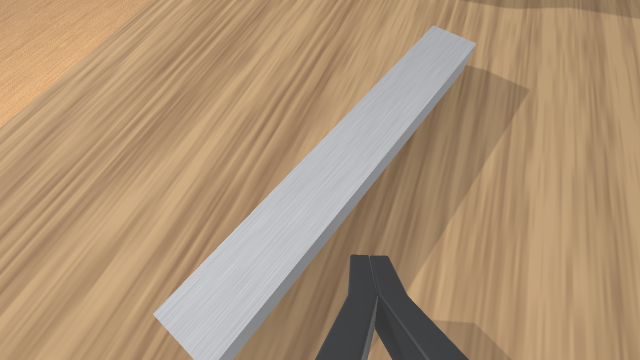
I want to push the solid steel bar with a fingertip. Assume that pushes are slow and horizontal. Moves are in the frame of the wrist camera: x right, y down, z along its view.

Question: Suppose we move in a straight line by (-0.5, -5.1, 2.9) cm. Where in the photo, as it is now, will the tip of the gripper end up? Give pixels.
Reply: (347, 138)

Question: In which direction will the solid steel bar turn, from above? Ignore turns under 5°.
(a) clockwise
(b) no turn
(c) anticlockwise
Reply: a

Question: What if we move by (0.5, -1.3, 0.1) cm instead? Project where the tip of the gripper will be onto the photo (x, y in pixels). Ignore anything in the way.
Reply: (381, 235)

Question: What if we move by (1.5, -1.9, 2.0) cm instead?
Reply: (396, 212)

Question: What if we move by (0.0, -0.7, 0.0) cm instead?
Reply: (368, 252)
